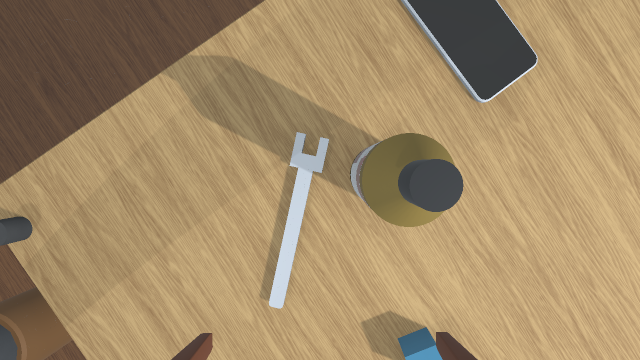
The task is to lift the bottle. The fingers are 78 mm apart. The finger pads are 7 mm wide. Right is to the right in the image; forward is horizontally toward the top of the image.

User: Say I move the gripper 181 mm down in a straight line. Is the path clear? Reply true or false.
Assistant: true
